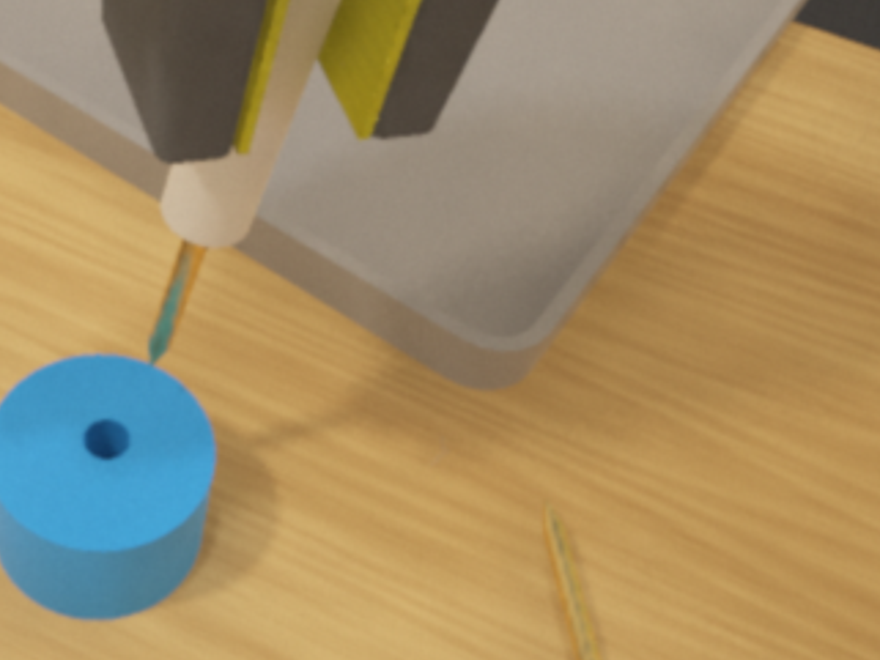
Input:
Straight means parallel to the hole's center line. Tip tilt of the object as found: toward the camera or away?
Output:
As found, the tip is tilted 3.3° toward the camera.
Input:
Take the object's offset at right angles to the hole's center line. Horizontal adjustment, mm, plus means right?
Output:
-5 mm
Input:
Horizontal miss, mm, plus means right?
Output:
5 mm
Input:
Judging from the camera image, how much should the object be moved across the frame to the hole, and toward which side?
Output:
5 mm toward the left
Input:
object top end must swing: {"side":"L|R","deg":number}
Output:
{"side":"L","deg":9.2}
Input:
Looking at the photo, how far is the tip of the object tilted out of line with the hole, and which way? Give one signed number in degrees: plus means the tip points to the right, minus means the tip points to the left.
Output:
-9.2°
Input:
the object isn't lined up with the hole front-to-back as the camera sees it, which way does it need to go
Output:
forward, toward the camera
